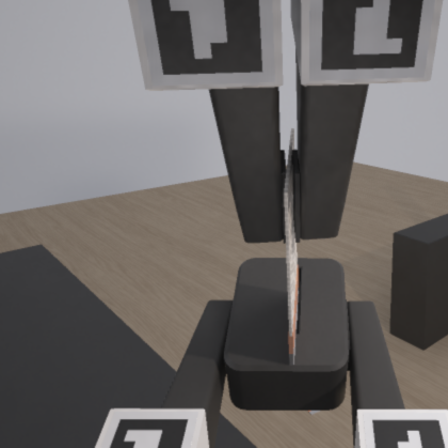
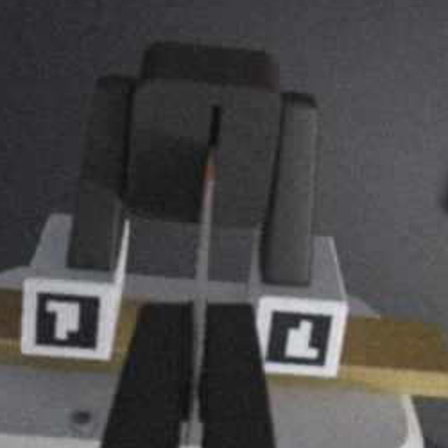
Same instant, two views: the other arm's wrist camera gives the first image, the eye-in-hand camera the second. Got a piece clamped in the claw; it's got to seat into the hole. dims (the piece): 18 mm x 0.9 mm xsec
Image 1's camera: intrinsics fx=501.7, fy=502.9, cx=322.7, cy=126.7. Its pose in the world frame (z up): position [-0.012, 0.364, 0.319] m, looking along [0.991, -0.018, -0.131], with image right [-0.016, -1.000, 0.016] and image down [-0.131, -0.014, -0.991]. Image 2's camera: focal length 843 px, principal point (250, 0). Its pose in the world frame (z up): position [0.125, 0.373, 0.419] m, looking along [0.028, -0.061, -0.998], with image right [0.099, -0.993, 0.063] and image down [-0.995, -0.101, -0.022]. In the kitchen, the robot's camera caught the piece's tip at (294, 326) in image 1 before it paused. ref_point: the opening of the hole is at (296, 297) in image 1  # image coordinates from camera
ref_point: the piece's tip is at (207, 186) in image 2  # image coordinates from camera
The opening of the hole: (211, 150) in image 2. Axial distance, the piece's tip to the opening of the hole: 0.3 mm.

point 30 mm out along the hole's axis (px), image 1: (295, 201)
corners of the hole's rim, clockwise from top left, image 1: (294, 267), (301, 267), (298, 333), (290, 333)
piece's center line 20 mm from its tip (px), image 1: (292, 265)
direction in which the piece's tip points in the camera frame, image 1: [-0.01, 0.83, 0.56]
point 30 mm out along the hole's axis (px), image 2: (206, 262)
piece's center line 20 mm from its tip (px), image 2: (202, 262)
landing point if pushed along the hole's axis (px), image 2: (207, 185)
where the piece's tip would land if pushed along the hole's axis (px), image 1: (294, 327)
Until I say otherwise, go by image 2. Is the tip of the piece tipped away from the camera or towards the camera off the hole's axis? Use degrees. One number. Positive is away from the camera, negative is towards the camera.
-1
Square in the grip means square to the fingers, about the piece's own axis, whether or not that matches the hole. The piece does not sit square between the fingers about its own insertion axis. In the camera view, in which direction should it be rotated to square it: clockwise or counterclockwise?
Counterclockwise
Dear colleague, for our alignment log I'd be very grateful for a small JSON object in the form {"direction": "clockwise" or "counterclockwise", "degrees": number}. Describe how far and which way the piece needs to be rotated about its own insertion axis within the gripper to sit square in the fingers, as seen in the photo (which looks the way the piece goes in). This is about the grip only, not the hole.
{"direction": "counterclockwise", "degrees": 7}
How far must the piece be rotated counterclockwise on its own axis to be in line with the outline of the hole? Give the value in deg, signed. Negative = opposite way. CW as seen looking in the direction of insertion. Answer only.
+1
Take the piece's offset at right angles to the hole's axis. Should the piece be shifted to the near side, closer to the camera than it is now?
Yes
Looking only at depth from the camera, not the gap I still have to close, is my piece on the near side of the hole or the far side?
It's on the far side.
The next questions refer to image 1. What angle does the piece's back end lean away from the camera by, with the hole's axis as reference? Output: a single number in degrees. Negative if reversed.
-1
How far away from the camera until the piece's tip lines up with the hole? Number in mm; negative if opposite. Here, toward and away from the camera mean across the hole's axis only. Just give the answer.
+8.0
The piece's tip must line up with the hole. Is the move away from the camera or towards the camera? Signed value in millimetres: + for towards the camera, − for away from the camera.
-8.0
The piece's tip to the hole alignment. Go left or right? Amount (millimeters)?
0.5 mm right
